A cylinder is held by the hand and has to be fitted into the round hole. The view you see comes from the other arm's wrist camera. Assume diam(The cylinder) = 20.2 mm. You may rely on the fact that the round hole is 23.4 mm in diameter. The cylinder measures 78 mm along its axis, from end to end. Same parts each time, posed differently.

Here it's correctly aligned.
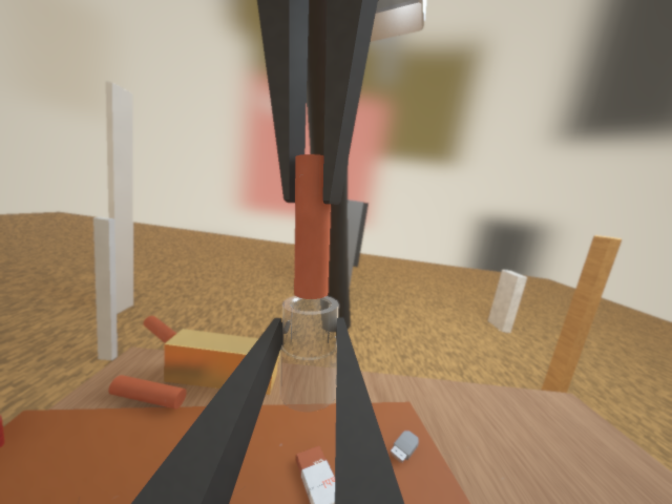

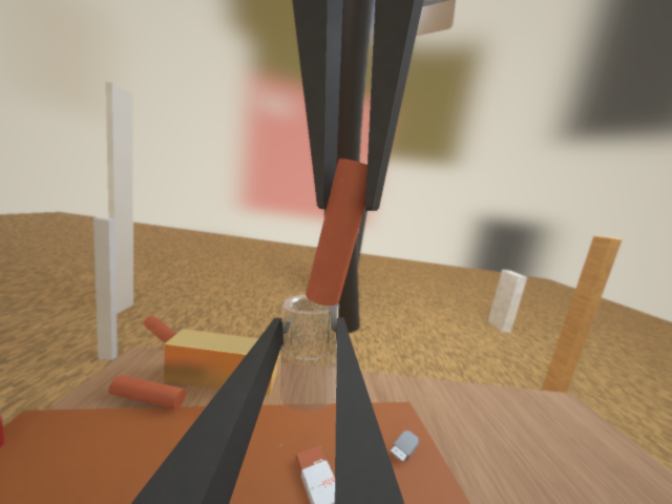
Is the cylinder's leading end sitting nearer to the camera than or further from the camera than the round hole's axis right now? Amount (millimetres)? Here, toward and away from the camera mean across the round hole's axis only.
Nearer, 3 mm
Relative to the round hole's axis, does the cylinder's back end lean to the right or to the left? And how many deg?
Right, 12.1°
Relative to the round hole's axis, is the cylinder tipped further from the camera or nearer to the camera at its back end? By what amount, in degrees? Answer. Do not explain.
Nearer, 3.6°
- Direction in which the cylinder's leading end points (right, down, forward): [-0.25, 0.95, 0.20]

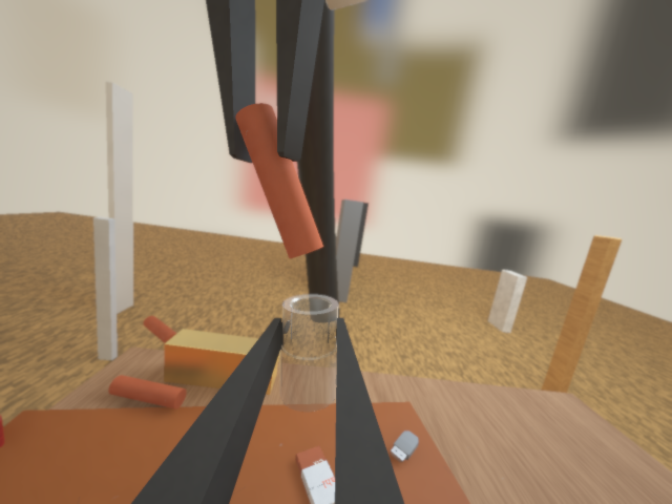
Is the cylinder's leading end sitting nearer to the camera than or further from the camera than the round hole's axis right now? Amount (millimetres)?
Nearer, 7 mm
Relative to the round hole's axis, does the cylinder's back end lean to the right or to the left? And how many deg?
Left, 21.4°
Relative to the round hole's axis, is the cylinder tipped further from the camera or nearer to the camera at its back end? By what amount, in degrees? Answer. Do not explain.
Further, 5.2°
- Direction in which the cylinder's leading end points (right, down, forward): [0.34, 0.94, 0.10]

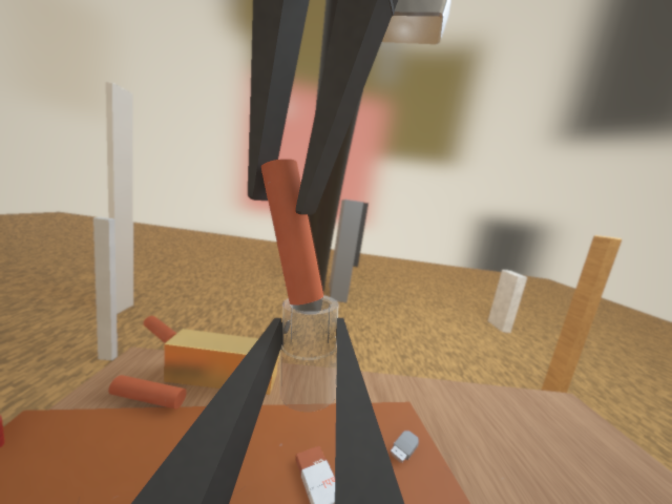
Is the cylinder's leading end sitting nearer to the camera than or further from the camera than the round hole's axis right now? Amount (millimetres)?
Nearer, 5 mm
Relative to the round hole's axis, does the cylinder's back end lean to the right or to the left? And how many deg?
Left, 12.4°
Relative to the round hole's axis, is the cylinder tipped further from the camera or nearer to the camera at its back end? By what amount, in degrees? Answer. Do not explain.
Further, 6.4°
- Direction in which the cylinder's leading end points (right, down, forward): [0.19, 0.98, 0.07]
